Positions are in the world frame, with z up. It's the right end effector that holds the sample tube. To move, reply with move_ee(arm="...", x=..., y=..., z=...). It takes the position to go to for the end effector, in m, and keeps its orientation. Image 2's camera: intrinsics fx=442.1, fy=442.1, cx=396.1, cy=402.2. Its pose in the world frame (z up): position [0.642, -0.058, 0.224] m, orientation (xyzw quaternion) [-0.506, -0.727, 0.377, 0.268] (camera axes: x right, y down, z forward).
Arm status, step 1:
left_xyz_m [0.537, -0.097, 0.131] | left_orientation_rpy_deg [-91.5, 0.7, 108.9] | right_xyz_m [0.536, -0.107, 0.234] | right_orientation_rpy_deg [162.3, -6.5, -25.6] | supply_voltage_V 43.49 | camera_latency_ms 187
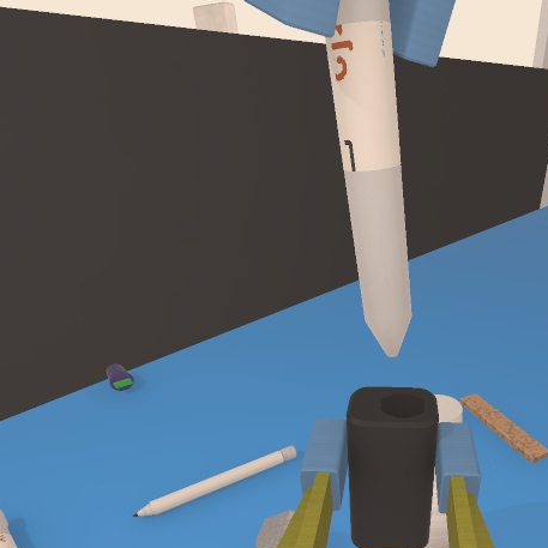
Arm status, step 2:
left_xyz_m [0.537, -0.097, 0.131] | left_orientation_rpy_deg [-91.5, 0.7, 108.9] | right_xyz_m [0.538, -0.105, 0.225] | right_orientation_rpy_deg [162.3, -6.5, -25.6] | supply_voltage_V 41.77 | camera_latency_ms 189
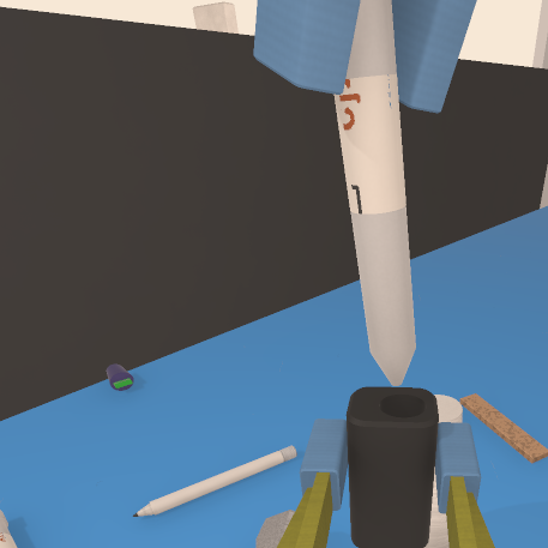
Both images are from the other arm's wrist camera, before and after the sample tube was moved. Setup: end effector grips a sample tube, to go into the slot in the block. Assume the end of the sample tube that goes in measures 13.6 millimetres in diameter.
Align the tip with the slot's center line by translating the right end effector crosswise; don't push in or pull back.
move_ee(arm="right", x=0.539, y=-0.102, z=0.225)
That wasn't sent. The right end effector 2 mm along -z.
move_ee(arm="right", x=0.538, y=-0.105, z=0.223)
